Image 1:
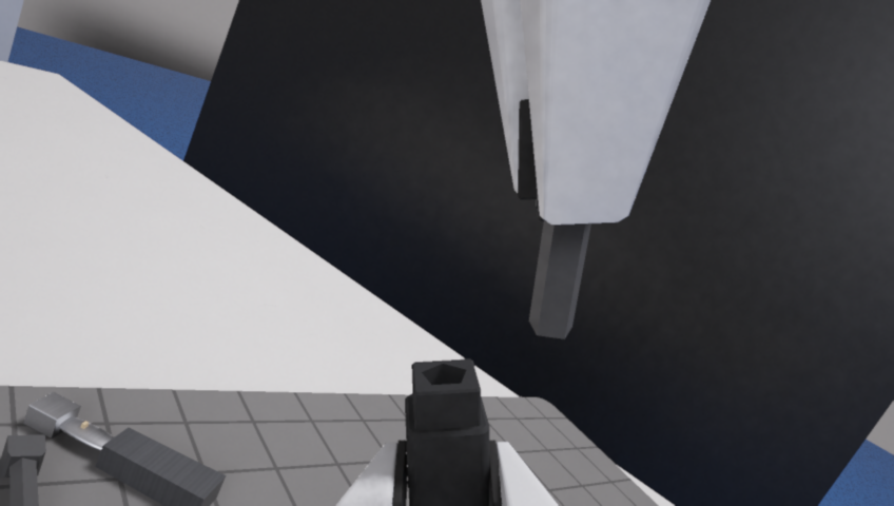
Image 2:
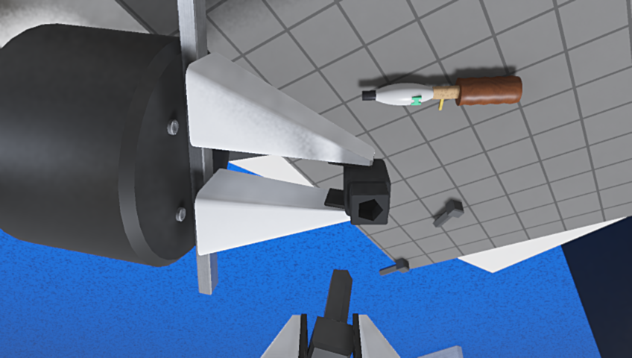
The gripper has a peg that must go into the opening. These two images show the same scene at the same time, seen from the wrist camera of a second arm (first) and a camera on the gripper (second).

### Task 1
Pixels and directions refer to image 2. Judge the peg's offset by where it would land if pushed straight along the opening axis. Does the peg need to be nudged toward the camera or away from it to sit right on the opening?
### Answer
Toward it

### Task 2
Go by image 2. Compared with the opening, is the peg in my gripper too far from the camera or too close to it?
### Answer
It's too far from the camera.

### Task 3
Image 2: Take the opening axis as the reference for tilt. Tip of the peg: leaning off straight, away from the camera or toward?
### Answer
Toward

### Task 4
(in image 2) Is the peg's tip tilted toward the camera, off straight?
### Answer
Yes.

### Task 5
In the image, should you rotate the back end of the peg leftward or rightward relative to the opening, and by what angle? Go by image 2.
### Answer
Rightward, 9°

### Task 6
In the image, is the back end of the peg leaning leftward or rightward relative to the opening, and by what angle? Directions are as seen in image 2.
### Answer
Leftward, 9°

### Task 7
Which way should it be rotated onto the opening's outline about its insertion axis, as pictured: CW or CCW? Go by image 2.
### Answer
CCW

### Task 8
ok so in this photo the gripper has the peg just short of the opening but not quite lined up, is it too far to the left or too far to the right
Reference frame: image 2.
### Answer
too far to the left

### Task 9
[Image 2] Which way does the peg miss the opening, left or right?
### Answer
left
